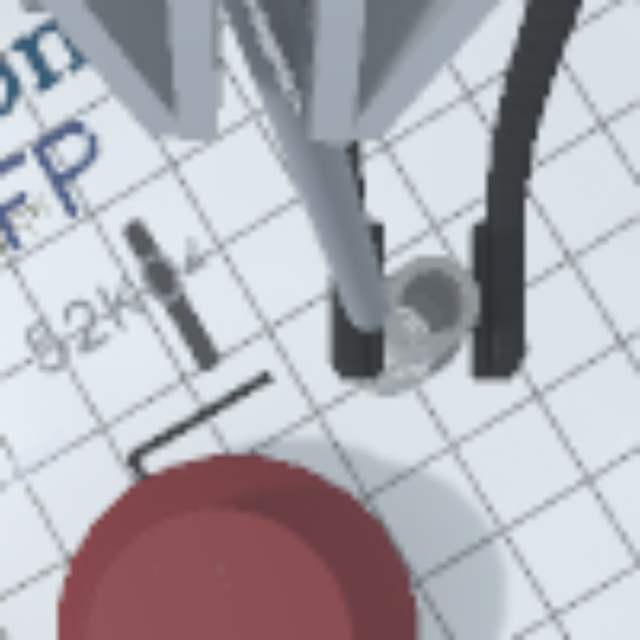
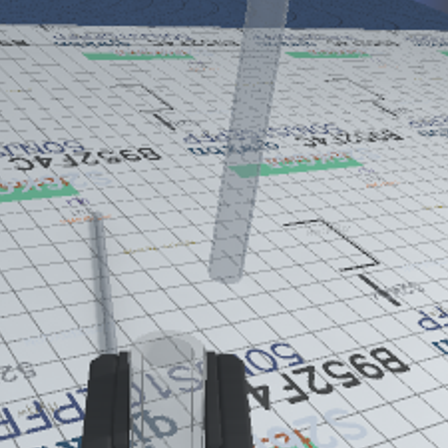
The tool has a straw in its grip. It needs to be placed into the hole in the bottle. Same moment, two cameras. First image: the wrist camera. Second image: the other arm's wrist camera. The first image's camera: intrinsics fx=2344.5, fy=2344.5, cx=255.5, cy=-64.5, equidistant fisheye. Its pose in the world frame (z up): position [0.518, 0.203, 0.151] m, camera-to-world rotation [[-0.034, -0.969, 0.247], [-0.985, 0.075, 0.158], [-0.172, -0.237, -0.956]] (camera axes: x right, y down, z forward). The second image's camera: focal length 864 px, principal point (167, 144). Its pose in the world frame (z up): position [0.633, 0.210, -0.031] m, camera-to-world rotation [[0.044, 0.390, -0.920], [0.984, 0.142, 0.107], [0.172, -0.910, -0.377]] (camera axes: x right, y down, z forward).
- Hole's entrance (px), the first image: (432, 301)
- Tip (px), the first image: (368, 310)
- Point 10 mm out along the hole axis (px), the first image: (439, 294)
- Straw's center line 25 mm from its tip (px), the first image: (354, 267)
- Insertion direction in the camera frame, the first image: [0.00, 0.23, 0.97]
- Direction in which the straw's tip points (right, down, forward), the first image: [0.10, 0.31, 0.95]
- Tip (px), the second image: (224, 273)
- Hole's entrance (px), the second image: (167, 352)
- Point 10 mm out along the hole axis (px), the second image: (167, 285)
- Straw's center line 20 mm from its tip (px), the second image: (247, 132)
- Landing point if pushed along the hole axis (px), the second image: (222, 344)
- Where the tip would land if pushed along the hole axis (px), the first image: (364, 317)
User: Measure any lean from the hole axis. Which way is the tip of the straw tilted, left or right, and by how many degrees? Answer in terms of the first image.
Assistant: Right, 5.6 degrees
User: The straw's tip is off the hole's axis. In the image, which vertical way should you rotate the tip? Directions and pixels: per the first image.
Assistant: Up
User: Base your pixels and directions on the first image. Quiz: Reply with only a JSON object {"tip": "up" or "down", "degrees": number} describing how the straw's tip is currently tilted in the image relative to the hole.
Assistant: {"tip": "down", "degrees": 4.8}
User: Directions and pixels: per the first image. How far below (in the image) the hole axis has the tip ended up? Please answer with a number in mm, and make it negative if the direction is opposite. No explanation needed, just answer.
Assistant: 1.6
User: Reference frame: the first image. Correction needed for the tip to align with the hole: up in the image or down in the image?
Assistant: Up
